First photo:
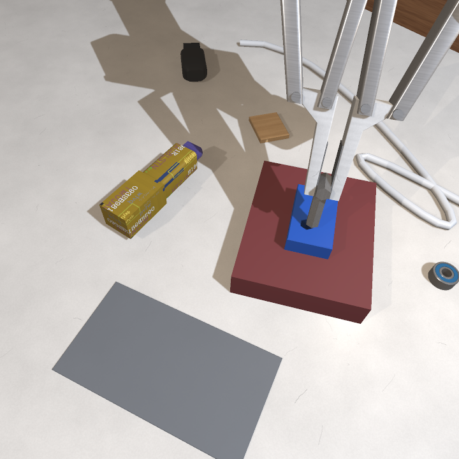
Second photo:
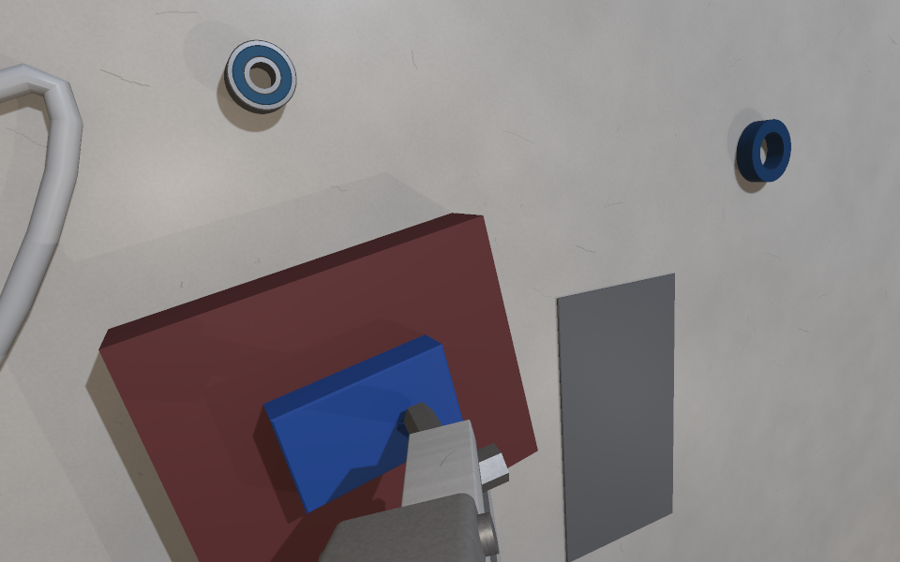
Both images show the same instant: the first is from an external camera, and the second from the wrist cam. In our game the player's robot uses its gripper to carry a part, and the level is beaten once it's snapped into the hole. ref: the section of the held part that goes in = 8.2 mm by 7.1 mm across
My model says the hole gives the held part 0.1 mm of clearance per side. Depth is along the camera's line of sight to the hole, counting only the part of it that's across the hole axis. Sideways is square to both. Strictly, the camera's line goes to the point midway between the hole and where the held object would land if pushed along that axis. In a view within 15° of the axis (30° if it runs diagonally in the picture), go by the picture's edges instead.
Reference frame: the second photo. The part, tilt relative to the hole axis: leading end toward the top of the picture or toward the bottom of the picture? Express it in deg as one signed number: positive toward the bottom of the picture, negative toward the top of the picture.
-9
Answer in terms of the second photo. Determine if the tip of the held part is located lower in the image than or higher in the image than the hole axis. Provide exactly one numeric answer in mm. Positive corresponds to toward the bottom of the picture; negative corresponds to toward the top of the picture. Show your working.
Leading end at (418, 415), hole at (411, 422)
Gap along the axis ≈ 2.8 mm
Pushed straight in, it lands at (413, 411)
Its miss has a component of 9.3 px toward the top of the picture
Scale that way ≈ 3.9 px/mm
Offset = 9.3 / 3.9 = 2.4 mm
Answer: -2.4
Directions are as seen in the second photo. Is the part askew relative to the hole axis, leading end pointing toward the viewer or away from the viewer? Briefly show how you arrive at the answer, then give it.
Leading end at (418, 415)
10 mm back along its center line: (427, 434)
If it were straight, that would be at (434, 430)
The difference has a component of 2.5 px toward the viewer
At about 3.45 px/mm, that's 2.5 / 3.45 = 0.7 mm
Its back end leans asin(0.7 / 10) = 4° that way, so its leading end points away from the viewer
Answer: away
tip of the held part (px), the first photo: (312, 224)
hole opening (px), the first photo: (307, 224)
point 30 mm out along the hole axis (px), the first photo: (317, 191)
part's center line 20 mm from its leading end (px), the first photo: (319, 198)
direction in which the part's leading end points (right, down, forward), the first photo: [-0.07, 0.72, 0.69]
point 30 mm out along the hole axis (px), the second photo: (466, 475)
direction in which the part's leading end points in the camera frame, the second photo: [-0.29, -0.21, 0.93]
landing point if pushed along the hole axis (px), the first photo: (311, 226)
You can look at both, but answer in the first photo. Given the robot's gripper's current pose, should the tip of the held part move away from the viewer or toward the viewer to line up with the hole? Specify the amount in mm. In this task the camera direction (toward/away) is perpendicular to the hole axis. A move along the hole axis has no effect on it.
away, 1.1 mm
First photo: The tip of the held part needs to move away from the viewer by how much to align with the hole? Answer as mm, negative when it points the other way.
+1.1
